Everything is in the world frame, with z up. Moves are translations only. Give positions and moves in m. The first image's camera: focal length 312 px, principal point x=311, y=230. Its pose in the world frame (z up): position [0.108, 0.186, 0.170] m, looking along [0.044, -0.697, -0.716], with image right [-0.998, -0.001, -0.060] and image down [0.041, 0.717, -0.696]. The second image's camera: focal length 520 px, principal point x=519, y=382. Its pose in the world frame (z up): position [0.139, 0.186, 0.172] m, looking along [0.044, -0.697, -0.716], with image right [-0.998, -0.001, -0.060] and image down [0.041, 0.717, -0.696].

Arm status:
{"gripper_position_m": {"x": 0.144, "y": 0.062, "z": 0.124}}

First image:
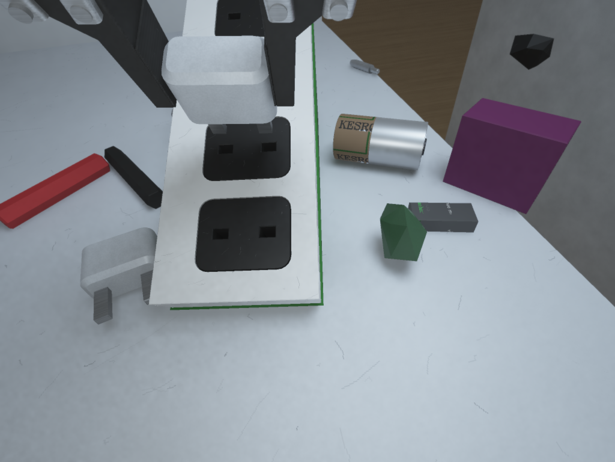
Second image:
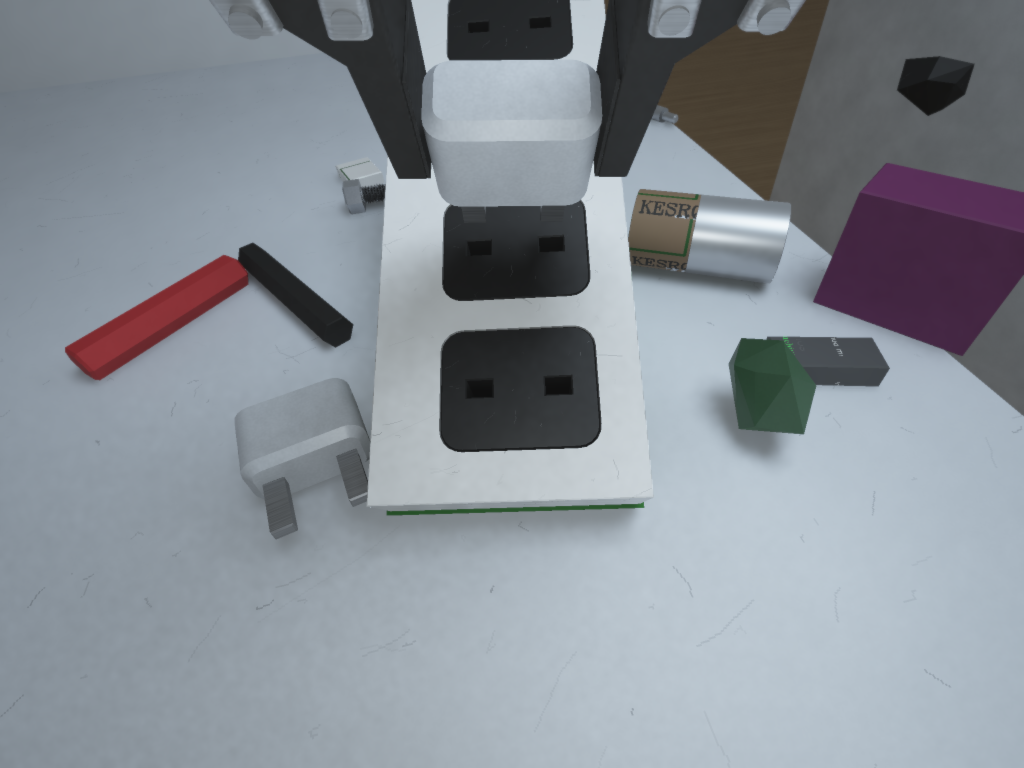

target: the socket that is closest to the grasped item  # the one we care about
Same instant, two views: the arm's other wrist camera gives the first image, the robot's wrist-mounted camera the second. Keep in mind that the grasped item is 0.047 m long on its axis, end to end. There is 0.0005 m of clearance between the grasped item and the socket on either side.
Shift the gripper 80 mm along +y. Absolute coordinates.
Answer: {"x": 0.144, "y": 0.142, "z": 0.124}
